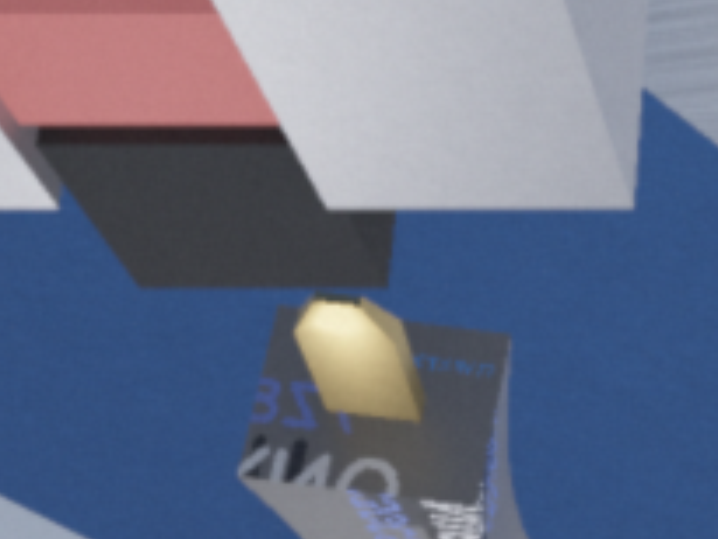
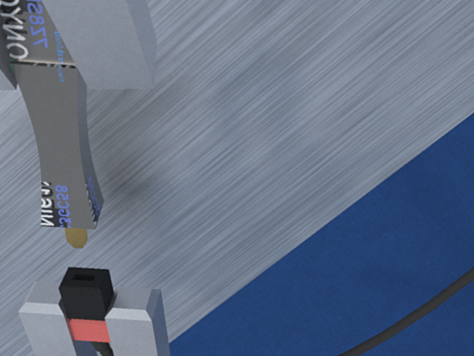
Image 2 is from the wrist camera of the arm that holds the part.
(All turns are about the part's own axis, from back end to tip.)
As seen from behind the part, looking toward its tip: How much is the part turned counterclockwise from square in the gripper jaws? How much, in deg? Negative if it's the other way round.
0
